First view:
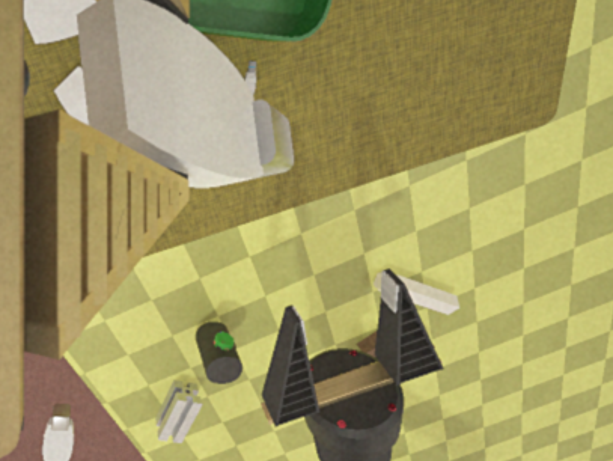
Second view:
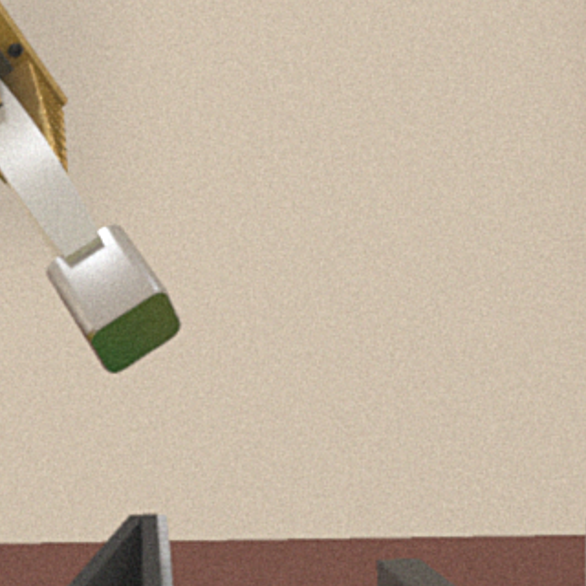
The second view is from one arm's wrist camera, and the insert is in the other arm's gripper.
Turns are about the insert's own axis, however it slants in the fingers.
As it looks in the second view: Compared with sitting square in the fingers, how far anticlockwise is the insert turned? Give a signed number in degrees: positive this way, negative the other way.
-7

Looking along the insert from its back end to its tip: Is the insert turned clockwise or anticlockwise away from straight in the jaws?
Anticlockwise

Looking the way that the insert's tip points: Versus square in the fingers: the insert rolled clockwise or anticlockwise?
Anticlockwise
